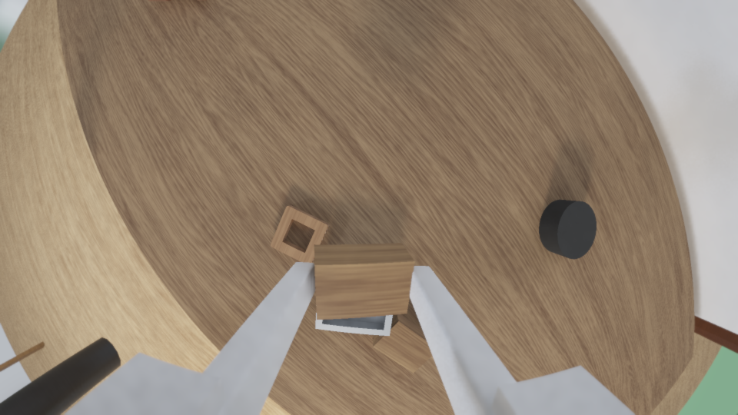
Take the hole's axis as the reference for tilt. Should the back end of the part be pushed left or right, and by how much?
Left, 11°
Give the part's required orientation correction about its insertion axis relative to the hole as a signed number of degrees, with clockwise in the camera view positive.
4°
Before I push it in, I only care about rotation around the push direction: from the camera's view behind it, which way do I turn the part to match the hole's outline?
Clockwise
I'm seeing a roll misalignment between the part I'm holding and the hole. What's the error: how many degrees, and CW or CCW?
4° CCW
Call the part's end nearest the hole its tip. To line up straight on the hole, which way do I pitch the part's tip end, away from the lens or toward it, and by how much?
Away from the lens, 13°
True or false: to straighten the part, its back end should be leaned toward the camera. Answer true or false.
true
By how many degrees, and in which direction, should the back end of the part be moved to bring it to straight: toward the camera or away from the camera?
13°, toward the camera
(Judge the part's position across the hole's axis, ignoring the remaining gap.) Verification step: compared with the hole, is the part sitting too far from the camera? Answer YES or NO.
NO
